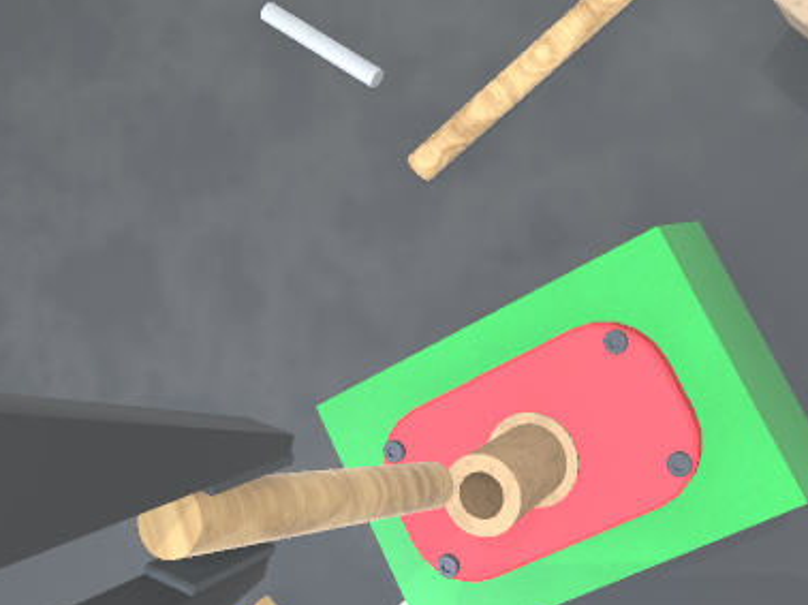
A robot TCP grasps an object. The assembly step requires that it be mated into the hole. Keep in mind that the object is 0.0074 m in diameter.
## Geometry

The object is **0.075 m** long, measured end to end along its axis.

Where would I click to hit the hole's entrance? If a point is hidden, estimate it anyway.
[481, 495]

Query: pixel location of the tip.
[431, 485]

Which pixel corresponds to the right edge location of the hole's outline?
[503, 498]

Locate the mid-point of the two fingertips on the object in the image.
[262, 495]

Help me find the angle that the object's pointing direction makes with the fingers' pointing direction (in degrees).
11

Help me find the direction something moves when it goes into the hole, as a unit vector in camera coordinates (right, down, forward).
[0.41, -0.01, 0.91]

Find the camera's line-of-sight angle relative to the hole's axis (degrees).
25

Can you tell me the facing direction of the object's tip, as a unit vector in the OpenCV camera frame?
[0.37, 0.18, 0.91]

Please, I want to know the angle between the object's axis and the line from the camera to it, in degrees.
20

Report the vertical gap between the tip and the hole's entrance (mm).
3.4

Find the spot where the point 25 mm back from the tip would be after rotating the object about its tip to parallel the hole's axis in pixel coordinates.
[362, 526]

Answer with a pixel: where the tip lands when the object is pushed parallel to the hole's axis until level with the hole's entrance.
[439, 480]

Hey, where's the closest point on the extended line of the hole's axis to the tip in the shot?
[473, 500]

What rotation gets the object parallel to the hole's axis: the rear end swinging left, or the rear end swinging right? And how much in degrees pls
2 deg left

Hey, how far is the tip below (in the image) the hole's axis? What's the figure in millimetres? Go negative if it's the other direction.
-1.7

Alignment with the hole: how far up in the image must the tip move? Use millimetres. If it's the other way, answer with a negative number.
-1.7

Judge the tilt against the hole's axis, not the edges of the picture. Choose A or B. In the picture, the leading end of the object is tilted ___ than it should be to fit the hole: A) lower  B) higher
A

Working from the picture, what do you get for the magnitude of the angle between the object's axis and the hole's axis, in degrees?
11
